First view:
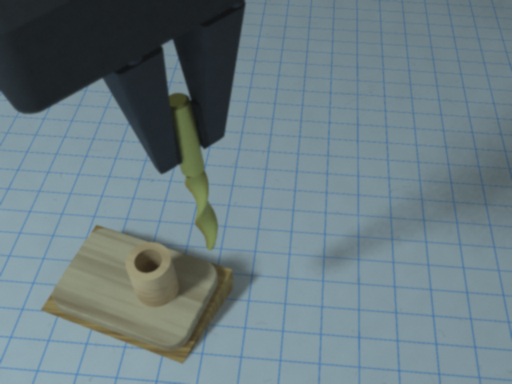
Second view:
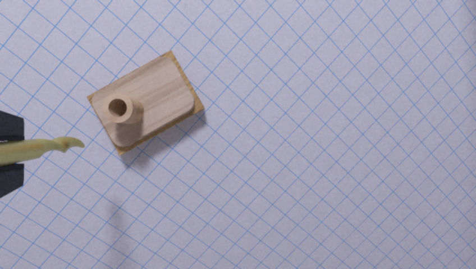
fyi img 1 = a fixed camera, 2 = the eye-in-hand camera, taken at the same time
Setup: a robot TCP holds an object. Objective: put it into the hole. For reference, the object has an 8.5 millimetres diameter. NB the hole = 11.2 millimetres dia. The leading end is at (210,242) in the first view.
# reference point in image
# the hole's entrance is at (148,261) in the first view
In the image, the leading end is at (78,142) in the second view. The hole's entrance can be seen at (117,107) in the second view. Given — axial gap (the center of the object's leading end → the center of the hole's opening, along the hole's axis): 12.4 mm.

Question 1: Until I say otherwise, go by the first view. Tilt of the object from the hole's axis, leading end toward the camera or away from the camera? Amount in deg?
6° toward
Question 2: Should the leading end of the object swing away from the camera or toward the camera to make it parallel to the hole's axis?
away
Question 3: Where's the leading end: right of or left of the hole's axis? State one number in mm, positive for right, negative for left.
+25.4
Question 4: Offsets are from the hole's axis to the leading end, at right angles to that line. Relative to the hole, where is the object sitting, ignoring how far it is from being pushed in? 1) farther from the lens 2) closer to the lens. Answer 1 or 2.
2
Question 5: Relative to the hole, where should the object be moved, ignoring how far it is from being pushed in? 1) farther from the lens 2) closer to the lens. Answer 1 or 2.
1
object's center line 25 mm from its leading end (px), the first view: (200,197)
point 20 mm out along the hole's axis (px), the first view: (138,232)
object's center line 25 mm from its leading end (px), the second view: (53,146)
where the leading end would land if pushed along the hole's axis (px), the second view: (89,142)
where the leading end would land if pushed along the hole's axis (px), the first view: (214,259)
